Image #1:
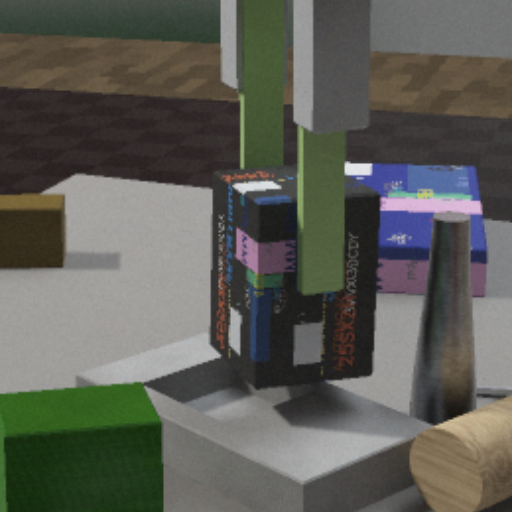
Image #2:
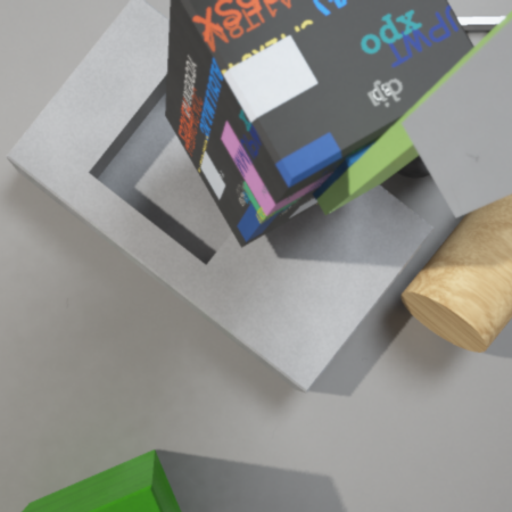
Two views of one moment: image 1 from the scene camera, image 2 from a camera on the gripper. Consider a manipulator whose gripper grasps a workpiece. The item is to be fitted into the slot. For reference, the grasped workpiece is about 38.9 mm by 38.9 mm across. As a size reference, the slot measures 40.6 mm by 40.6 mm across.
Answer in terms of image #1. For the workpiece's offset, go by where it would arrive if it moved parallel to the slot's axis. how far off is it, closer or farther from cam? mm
closer, 1.5 mm
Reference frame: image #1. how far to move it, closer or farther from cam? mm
farther, 1.5 mm
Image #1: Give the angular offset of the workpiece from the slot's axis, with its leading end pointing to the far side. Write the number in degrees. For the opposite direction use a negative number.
-1
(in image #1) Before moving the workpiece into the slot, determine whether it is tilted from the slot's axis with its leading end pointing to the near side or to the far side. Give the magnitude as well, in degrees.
Near side, 1 deg
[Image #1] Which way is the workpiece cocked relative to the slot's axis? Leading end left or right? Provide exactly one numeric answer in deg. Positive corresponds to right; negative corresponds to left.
-1
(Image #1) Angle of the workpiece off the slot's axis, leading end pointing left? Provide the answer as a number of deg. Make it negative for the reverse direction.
1
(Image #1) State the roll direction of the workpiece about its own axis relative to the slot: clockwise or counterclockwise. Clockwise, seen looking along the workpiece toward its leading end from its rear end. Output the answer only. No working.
Clockwise
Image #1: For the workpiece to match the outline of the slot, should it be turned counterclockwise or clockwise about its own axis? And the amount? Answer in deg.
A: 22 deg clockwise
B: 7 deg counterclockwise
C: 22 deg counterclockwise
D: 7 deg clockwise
C
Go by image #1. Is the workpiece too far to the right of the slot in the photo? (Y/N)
Y
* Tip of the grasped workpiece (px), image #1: (289, 361)
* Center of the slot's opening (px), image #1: (229, 386)
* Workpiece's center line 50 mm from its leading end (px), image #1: (293, 209)
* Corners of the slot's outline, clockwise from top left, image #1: (140, 383), (232, 352), (320, 388), (225, 423)
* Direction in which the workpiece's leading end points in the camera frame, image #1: [0.00, 0.96, 0.27]
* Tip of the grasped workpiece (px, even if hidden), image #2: (268, 145)
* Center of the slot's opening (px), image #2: (193, 160)
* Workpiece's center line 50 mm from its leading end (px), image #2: (318, 52)
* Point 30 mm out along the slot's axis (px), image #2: (199, 120)
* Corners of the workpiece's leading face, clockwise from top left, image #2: (169, 118), (294, 48), (366, 172), (242, 243)
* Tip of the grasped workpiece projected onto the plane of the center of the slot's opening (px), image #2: (262, 156)
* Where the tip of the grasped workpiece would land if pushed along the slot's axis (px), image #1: (288, 389)
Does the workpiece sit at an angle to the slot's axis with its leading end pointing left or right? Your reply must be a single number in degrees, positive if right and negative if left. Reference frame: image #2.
0
